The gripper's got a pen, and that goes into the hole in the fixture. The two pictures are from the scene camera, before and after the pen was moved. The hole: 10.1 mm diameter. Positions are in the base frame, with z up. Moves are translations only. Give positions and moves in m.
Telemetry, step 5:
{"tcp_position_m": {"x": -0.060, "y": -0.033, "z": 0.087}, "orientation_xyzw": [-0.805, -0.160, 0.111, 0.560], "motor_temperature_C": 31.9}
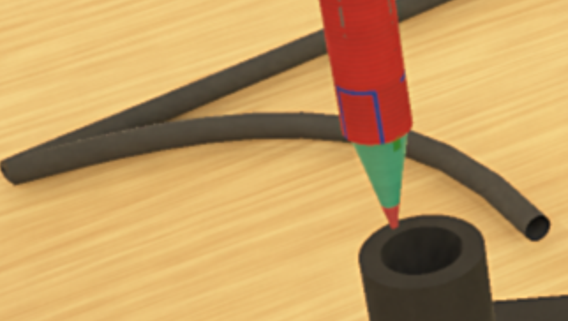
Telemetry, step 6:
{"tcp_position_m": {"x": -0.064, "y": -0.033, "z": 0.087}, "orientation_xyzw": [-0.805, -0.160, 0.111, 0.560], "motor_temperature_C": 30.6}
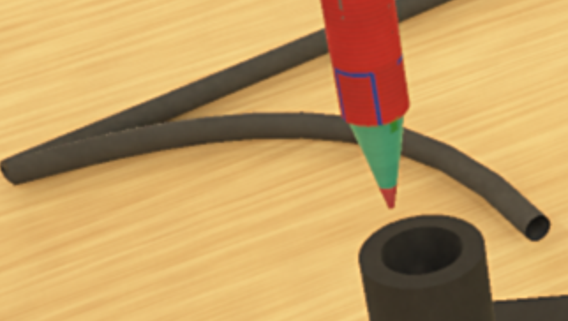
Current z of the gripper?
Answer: 0.087
